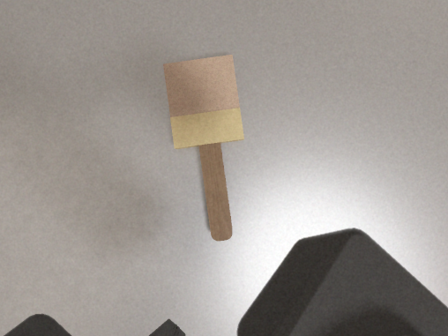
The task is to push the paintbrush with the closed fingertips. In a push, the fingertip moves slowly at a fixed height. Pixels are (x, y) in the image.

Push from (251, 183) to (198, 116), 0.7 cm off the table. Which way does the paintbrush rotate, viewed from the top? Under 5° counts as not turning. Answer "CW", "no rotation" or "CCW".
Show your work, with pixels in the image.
In the image, it goes mostly up.
The center of mass is at (208, 131).
The push's line passes through the center of mass.
Pushing up, through the center of mass, slides it with almost no turn.
Answer: no rotation
